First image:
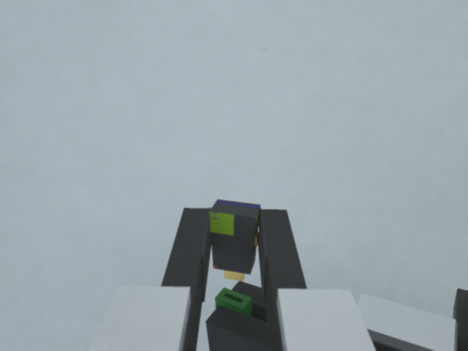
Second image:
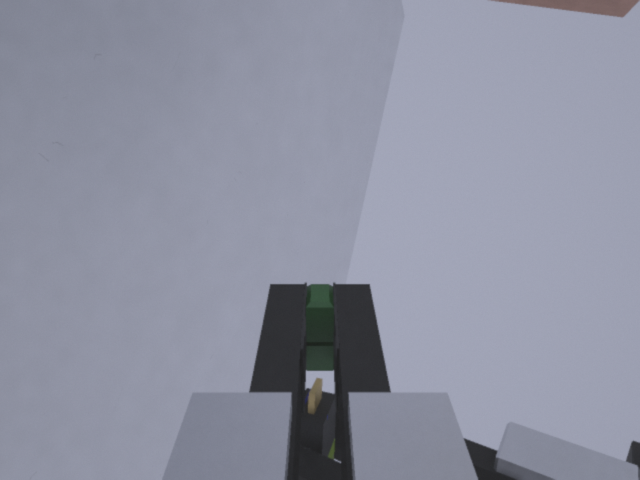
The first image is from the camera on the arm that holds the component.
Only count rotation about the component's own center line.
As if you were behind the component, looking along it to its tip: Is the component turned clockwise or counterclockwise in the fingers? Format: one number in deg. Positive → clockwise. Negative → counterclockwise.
+14
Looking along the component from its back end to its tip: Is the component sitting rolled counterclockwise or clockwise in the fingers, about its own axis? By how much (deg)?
14° clockwise
